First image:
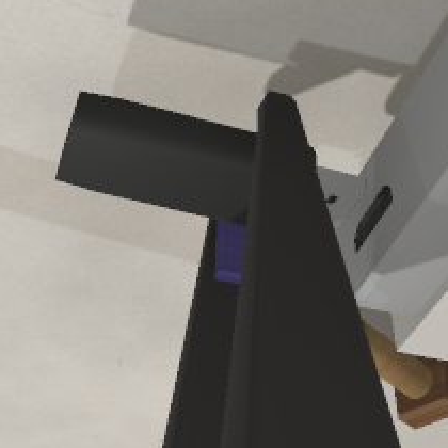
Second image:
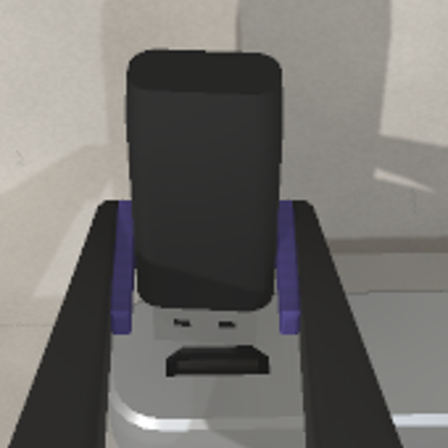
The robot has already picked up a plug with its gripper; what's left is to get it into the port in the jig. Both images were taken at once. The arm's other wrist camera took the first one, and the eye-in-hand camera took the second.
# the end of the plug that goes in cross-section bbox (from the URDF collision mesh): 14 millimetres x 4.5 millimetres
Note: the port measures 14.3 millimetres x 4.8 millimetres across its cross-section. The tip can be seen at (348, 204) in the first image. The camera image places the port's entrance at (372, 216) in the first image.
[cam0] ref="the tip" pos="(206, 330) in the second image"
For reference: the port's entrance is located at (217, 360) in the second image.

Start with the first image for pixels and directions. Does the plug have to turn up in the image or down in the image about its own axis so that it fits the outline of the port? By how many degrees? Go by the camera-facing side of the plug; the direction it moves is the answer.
up, 5°

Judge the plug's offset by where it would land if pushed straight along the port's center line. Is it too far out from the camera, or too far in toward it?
Too far out from the camera, 3.1 mm.

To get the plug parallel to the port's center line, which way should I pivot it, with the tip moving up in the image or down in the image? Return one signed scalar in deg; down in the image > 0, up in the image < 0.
-1

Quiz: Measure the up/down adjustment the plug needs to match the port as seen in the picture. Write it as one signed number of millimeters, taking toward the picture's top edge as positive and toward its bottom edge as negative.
-1.1 mm

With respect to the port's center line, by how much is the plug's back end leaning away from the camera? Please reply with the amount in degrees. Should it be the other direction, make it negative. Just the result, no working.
1
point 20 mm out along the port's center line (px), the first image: (254, 190)
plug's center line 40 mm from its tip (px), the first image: (109, 146)
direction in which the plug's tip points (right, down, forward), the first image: [0.95, 0.25, 0.20]
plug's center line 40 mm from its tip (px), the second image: (204, 115)
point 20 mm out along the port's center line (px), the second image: (219, 269)
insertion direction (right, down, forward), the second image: [0.00, 0.73, 0.68]
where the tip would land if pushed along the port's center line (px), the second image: (206, 343)
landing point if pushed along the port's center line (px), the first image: (366, 208)

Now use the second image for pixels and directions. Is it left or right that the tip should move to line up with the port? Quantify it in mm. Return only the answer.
right, 1.7 mm

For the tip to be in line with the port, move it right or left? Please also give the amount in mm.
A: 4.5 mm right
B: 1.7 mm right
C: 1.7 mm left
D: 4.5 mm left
B

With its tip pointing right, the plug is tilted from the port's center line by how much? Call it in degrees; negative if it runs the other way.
0
